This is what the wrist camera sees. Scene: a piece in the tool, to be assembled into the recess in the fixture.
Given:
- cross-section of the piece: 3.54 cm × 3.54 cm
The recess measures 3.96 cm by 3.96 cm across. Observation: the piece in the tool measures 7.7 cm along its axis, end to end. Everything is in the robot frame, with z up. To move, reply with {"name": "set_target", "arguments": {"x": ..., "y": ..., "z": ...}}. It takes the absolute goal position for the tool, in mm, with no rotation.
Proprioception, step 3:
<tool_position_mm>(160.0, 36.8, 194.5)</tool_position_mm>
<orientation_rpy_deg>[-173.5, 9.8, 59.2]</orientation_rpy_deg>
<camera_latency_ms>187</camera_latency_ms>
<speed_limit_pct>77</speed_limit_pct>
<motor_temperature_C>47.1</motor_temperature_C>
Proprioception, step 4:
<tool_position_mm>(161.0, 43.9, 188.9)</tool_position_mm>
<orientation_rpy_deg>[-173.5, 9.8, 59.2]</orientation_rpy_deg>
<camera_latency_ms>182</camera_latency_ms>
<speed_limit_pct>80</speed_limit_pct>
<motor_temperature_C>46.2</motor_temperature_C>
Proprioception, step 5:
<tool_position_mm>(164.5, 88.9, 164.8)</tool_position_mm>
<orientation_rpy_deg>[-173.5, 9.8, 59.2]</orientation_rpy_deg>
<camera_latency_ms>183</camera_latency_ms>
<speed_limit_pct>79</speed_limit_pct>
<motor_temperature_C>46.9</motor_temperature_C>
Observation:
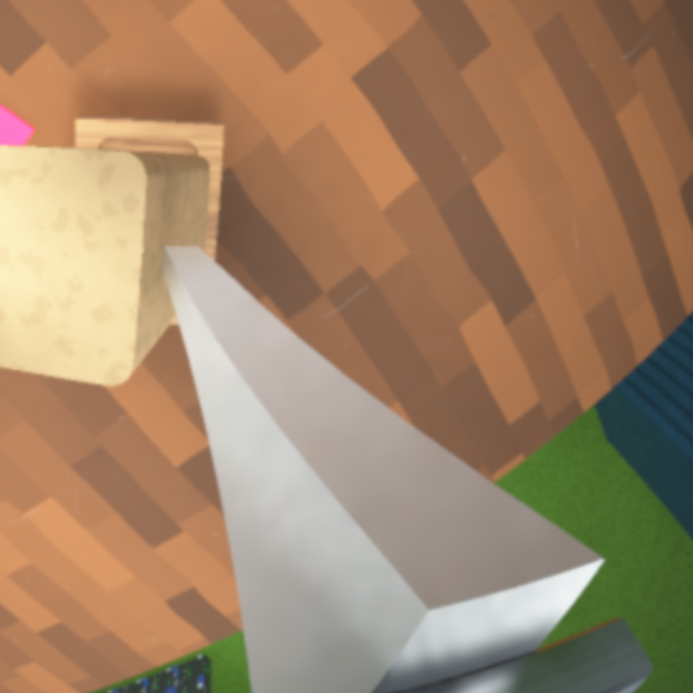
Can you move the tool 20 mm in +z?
{"name": "set_target", "arguments": {"x": 164.5, "y": 88.9, "z": 184.8}}
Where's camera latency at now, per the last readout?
183 ms
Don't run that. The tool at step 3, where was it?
(160.0, 36.8, 194.5)
